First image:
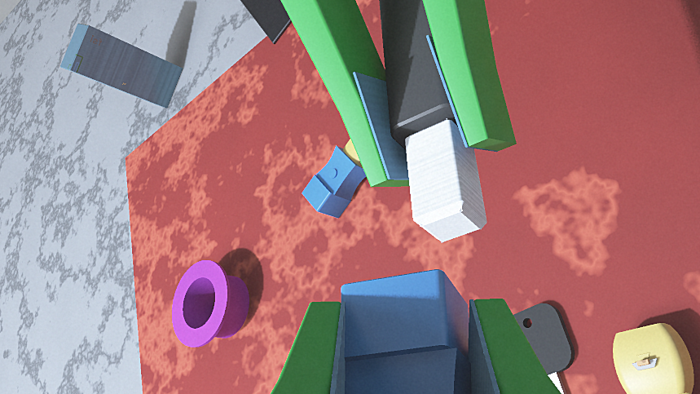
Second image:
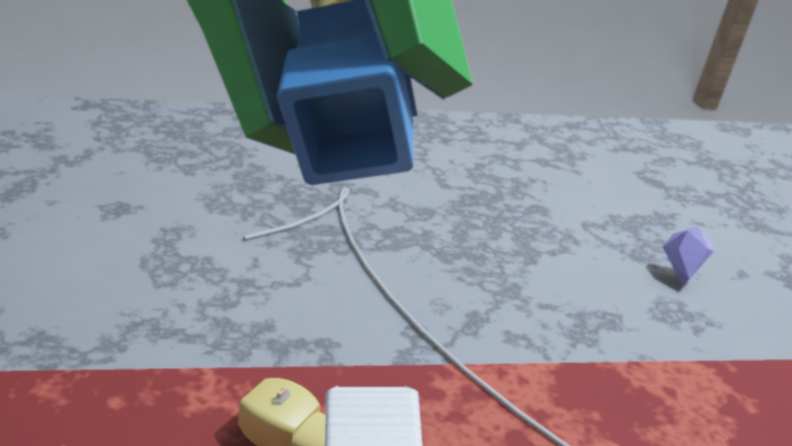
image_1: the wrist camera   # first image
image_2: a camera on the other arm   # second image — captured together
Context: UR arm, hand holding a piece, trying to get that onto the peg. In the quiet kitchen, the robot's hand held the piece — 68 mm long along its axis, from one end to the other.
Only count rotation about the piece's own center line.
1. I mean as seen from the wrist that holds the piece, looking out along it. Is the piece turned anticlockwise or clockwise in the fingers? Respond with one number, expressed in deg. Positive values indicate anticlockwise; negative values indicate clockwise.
20
